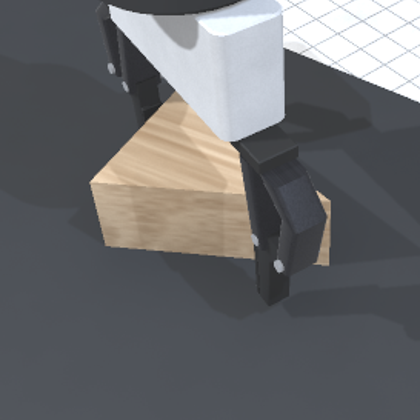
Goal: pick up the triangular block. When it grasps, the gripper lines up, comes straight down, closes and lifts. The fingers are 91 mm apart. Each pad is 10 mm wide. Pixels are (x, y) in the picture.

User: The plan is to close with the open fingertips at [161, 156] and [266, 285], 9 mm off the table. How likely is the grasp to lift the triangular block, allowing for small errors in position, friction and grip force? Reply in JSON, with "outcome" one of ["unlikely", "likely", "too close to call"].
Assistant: {"outcome": "too close to call"}
